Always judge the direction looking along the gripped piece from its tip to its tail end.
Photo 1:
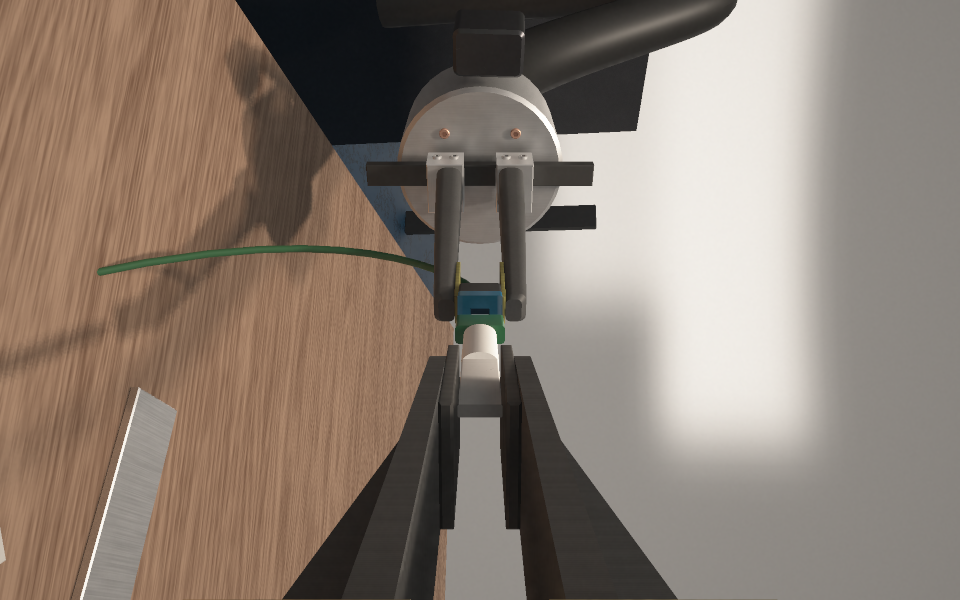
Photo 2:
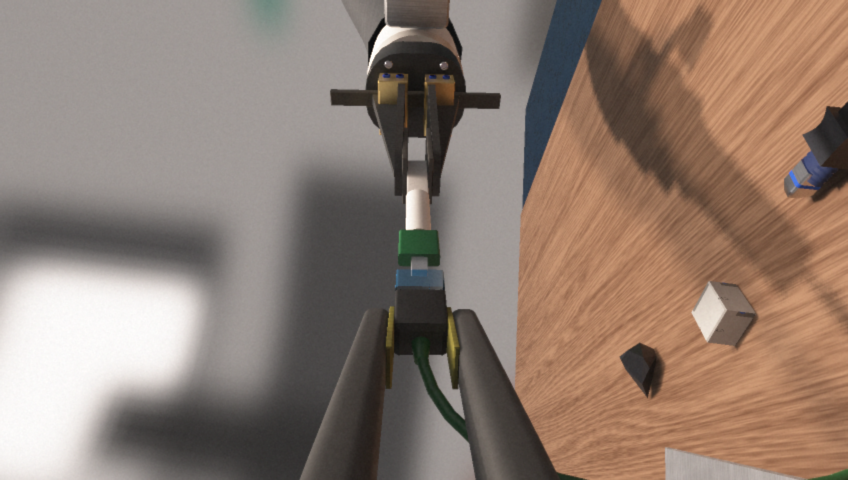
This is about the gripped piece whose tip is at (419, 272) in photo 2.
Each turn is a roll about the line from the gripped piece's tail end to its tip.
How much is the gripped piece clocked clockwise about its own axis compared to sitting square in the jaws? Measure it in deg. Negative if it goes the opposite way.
0
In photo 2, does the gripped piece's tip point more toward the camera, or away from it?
Toward
